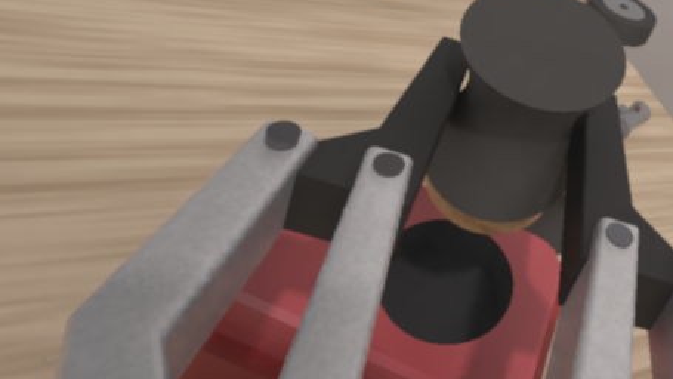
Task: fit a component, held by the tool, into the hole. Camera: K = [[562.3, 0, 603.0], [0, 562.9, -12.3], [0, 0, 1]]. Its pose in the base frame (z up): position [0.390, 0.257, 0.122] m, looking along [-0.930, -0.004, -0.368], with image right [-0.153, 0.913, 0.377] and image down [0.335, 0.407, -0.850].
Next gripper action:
Swing the component's upper end 5 degrees further from the camera, pivoting on its lower end. Shift the component 3.7 mm nearer to the camera. Then guide it straight in.
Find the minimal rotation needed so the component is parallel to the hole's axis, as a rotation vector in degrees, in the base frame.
[1, -5, 0]
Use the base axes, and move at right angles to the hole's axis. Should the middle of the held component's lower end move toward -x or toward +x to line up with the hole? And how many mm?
+x, 3.8 mm
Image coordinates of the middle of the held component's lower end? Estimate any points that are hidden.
(488, 180)
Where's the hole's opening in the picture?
(447, 275)
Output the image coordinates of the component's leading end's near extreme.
(467, 229)
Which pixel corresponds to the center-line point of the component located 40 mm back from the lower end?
(543, 50)
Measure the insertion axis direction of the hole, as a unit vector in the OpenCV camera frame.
[-0.38, 0.85, 0.37]
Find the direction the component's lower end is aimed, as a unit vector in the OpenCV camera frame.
[-0.37, 0.81, 0.45]
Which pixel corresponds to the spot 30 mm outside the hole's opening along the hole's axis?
(483, 188)
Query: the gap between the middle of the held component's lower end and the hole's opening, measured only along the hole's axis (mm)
29.1 mm
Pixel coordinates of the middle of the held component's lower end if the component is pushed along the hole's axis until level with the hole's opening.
(453, 263)
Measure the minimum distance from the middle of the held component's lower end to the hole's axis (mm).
3.8 mm
